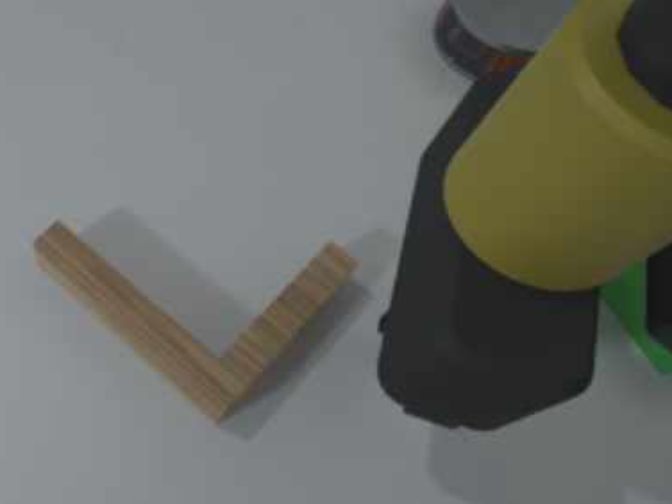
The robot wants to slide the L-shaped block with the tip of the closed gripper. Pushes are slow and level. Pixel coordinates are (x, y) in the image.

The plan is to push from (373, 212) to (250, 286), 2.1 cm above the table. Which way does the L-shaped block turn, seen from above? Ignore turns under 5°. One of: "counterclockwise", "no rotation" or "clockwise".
no rotation

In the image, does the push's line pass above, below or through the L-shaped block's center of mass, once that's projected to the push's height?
Through it

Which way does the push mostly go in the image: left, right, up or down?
left
